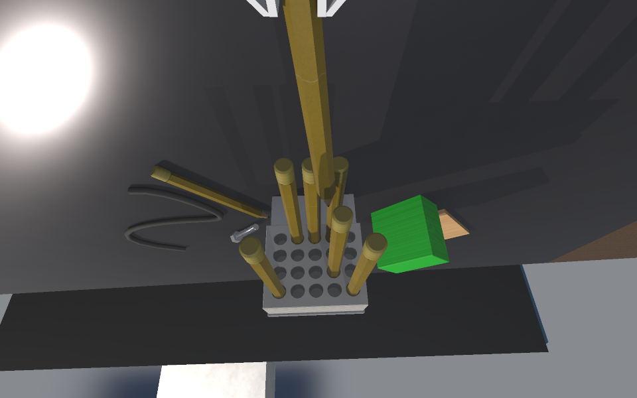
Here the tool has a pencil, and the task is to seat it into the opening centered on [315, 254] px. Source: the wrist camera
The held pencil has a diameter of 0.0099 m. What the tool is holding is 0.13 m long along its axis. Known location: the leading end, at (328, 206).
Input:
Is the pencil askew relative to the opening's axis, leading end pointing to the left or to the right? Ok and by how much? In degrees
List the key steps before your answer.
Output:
Leading end at (328, 206)
50 mm back along its center line: (320, 149)
If it were straight, that would be at (331, 155)
The difference has a component of 10.4 px to the left
At about 2.35 px/mm, that's 10.4 / 2.35 = 4.4 mm
Its back end leans asin(4.4 / 50) = 5° that way, so its leading end points to the right
Final answer: Right, 5 degrees
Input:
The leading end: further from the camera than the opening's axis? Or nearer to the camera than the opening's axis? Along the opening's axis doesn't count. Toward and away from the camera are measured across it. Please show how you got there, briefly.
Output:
Leading end at (328, 206), opening at (315, 254)
Gap along the axis ≈ 83.0 mm
Pushed straight in, it lands at (325, 250)
Its miss has a component of 4.0 px further from the camera
Scale that way ≈ 1.2 px/mm
Offset = 4.0 / 1.2 = 3.3 mm
Final answer: Further
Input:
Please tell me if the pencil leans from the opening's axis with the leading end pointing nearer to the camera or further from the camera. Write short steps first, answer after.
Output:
Leading end at (328, 206)
50 mm back along its center line: (320, 149)
If it were straight, that would be at (331, 155)
The difference has a component of 5.8 px further from the camera
At about 1.93 px/mm, that's 5.8 / 1.93 = 3.0 mm
Its back end leans asin(3.0 / 50) = 3° that way, so its leading end points nearer to the camera
Final answer: Nearer
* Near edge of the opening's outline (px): (315, 260)
